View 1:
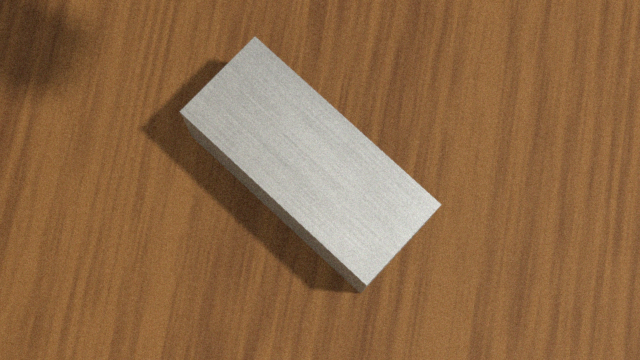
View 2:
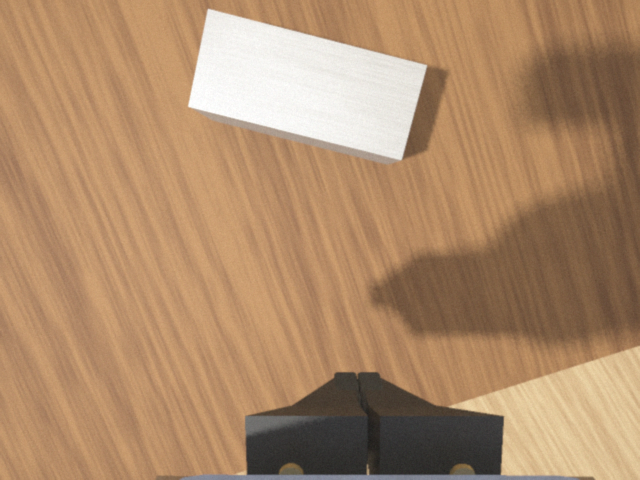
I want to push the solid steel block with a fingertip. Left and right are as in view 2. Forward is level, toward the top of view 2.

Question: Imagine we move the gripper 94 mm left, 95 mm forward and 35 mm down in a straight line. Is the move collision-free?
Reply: Yes.
